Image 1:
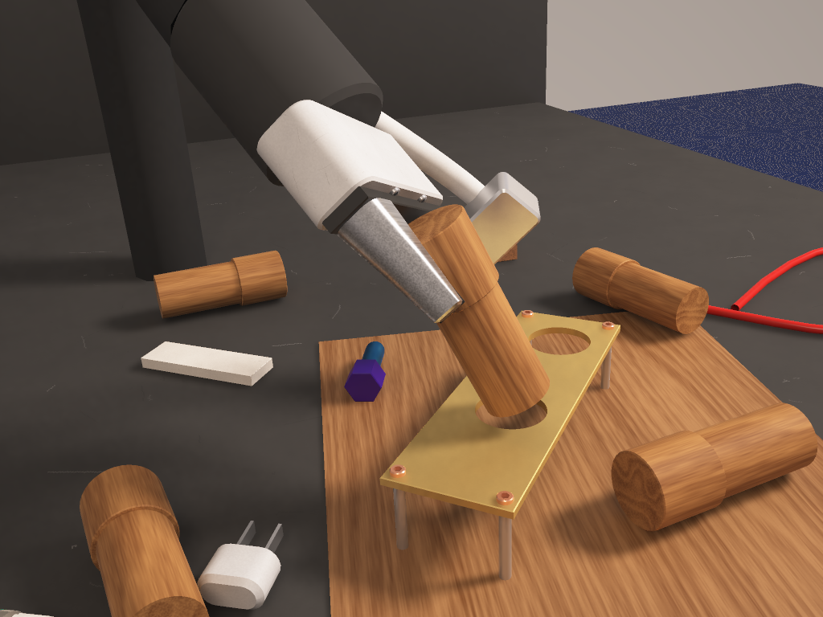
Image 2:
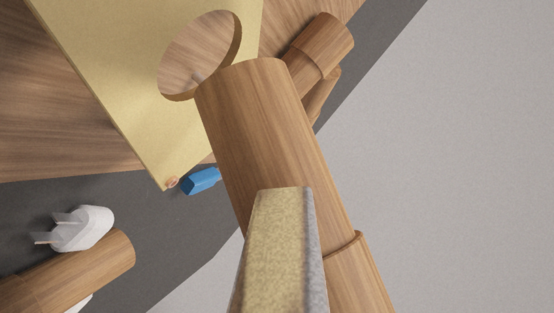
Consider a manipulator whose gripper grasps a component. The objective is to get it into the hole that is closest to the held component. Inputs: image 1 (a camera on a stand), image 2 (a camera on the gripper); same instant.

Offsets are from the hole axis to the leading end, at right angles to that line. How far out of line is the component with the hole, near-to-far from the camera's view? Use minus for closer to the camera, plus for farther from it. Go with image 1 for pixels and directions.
-6 mm
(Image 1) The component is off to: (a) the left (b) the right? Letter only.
b
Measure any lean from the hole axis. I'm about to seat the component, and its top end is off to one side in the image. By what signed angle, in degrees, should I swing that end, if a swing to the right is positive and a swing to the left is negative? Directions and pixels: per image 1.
25°
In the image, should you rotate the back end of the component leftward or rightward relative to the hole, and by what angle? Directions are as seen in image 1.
Rightward, 25°
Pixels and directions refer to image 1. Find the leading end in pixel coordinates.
(517, 394)
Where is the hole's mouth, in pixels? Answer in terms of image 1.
(510, 409)
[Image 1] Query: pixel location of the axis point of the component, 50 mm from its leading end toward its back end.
(467, 303)
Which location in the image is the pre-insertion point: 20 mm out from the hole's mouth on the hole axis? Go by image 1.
(511, 371)
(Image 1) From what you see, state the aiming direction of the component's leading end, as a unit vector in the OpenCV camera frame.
[0.47, 0.81, 0.36]
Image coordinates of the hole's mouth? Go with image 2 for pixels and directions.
(203, 59)
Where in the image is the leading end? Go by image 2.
(241, 84)
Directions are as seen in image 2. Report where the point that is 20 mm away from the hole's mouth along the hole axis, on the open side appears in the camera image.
(248, 101)
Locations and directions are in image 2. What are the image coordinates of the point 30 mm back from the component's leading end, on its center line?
(274, 172)
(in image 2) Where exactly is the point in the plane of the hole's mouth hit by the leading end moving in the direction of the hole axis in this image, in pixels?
(215, 61)
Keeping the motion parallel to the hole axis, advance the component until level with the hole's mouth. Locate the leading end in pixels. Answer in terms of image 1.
(517, 416)
